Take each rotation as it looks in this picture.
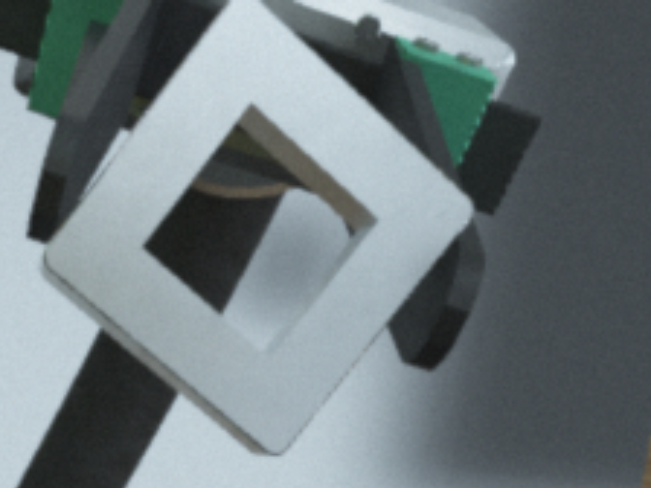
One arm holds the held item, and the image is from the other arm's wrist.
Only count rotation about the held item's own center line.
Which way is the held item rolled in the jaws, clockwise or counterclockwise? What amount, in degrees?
20° clockwise
